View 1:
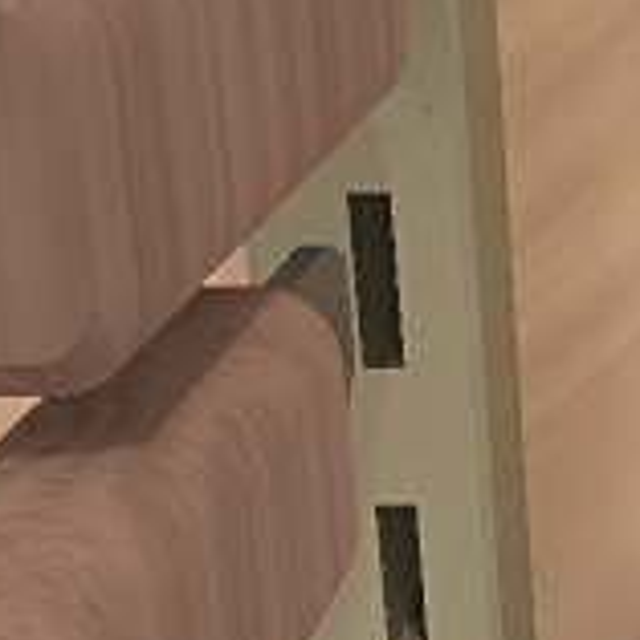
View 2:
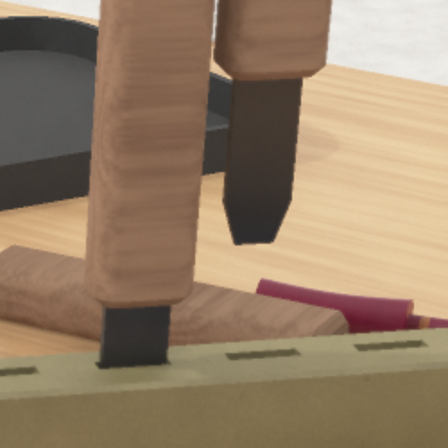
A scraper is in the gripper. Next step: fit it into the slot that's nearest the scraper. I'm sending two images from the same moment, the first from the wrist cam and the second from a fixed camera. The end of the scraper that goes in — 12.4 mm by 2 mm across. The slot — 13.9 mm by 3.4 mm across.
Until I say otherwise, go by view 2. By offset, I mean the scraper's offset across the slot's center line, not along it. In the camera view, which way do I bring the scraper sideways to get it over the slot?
To the right

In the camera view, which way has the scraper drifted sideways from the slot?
To the left
